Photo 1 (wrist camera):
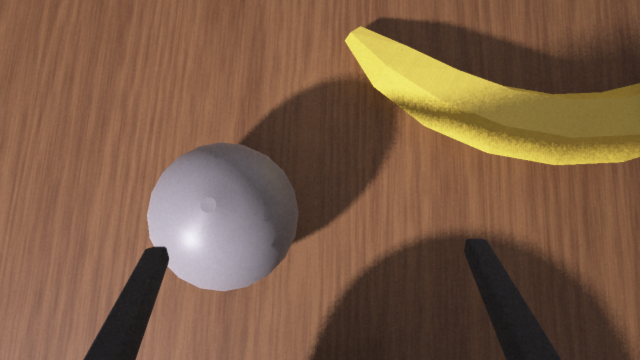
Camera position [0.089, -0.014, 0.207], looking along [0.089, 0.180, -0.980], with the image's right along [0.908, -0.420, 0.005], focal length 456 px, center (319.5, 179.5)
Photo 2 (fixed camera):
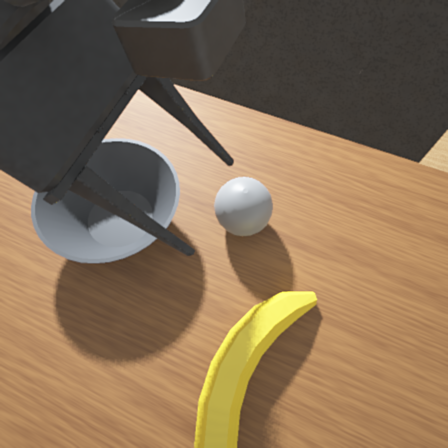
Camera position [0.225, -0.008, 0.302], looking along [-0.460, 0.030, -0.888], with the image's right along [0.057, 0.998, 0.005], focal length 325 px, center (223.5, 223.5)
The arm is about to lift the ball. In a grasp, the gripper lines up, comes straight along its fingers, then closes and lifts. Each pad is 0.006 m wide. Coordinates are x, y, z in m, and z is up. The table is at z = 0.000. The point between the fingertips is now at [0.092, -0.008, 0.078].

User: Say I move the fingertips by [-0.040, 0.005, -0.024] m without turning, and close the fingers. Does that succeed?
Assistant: No.

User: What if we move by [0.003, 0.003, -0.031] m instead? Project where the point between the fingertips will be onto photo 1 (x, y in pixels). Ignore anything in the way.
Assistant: [321, 242]

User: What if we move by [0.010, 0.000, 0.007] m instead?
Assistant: [349, 232]

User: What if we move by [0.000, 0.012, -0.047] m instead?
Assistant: [303, 226]

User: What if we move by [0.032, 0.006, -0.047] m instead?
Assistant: [385, 205]

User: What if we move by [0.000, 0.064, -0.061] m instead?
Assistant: [255, 121]
